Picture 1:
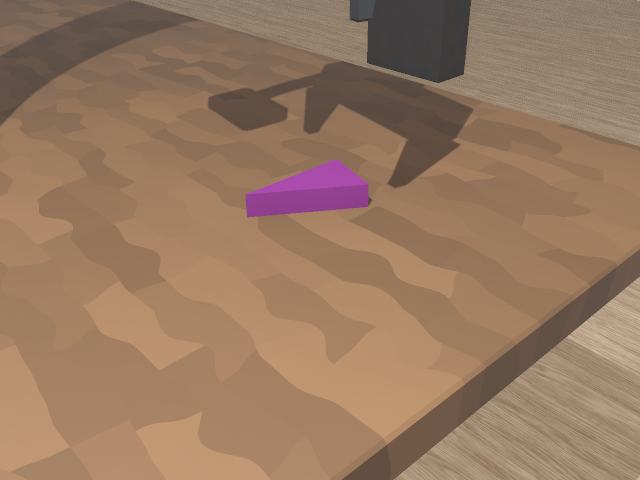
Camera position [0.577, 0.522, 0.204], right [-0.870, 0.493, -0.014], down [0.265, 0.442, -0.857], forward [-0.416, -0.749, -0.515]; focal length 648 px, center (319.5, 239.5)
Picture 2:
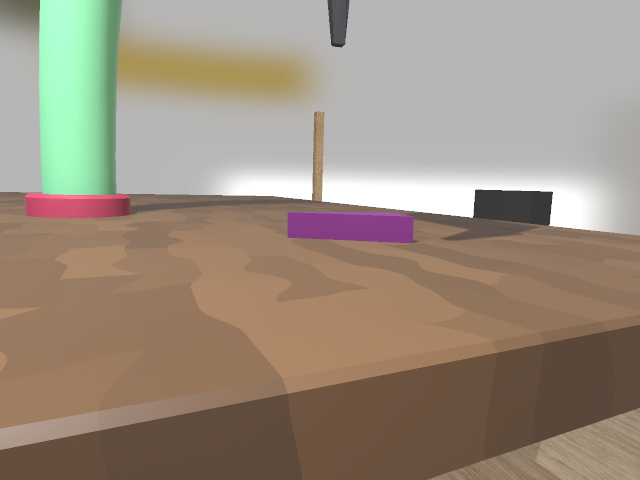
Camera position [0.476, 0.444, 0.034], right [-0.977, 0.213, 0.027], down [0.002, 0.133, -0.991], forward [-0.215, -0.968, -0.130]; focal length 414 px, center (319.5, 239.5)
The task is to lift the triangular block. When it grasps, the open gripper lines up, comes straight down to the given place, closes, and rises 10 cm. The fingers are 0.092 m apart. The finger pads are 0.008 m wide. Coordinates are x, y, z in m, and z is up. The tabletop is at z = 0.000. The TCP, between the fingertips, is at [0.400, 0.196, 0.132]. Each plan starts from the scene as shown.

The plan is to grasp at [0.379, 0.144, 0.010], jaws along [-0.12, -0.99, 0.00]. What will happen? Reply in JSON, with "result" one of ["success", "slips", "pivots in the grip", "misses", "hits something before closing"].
{"result": "hits something before closing"}

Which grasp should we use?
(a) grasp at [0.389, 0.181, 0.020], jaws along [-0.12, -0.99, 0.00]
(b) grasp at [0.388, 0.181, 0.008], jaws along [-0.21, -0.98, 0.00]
(b)

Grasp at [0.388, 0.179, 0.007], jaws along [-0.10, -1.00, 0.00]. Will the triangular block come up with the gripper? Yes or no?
Yes

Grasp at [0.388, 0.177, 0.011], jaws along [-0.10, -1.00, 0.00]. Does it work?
Yes
